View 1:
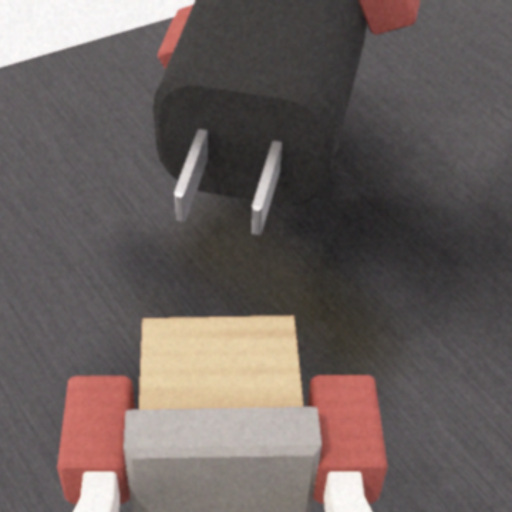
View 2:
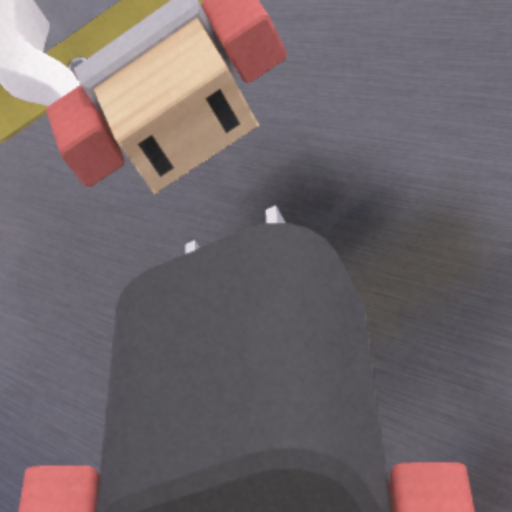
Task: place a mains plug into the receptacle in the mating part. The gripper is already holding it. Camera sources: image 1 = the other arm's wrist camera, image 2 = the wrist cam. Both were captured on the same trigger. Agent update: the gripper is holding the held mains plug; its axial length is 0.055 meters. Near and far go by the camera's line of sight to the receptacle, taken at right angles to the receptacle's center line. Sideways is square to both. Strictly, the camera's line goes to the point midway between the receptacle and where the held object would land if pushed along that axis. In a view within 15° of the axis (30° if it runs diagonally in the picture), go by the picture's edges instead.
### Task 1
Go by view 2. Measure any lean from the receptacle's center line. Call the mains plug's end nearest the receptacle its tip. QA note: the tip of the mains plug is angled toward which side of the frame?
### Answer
Right
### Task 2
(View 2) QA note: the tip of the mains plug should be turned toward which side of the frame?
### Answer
Left
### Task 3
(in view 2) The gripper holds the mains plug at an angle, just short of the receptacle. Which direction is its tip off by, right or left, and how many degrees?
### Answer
Right, 16 degrees
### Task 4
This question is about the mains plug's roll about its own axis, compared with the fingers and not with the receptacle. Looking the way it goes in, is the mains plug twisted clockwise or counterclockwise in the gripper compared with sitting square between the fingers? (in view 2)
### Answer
It's twisted counterclockwise in the gripper.
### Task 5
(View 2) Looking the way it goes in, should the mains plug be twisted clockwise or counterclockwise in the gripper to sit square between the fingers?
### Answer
It should be twisted clockwise in the gripper.
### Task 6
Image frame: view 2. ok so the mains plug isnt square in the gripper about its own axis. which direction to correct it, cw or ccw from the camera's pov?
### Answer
cw
